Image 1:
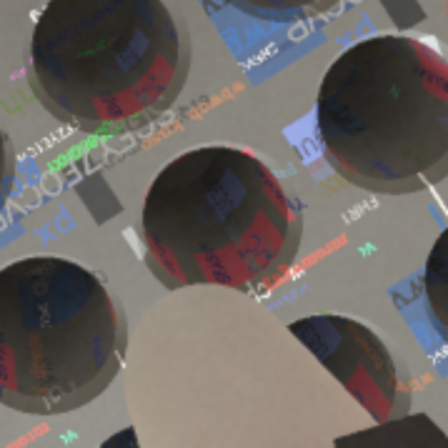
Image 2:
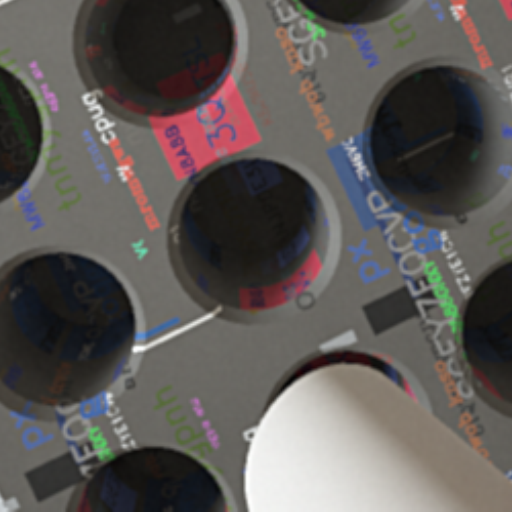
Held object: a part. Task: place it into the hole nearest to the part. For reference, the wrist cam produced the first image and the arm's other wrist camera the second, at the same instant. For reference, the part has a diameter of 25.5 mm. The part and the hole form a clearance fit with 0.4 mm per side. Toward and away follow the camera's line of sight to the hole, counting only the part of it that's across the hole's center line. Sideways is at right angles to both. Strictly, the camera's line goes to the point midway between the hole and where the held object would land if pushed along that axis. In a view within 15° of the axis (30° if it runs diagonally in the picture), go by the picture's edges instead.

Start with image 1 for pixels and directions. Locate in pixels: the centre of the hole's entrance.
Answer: x=219, y=223
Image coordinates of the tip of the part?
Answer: x=213, y=383
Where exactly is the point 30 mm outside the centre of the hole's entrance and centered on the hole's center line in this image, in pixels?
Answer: x=303, y=356
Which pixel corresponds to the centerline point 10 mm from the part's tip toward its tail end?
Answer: x=236, y=421
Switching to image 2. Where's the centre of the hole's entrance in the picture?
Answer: x=347, y=432
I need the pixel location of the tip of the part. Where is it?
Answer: x=331, y=457
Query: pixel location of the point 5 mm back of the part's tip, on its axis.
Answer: x=349, y=479
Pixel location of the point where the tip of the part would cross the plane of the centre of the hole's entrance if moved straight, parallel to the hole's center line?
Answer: x=308, y=368
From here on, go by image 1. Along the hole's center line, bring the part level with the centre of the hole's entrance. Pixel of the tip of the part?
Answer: x=162, y=268
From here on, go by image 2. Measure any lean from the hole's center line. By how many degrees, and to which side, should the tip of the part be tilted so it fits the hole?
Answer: 18° to the right
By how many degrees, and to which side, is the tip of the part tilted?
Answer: 18° to the left
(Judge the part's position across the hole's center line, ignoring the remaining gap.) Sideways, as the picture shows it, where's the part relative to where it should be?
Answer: Too far left
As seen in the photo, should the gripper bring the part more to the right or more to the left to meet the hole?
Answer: It should bring it more to the right.
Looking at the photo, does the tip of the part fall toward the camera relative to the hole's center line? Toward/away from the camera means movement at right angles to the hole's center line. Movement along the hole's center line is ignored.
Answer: Yes
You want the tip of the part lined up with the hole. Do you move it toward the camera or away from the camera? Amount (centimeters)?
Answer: Away, 1.24 cm
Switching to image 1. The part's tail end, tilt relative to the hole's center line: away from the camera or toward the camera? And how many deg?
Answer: Toward, 17°
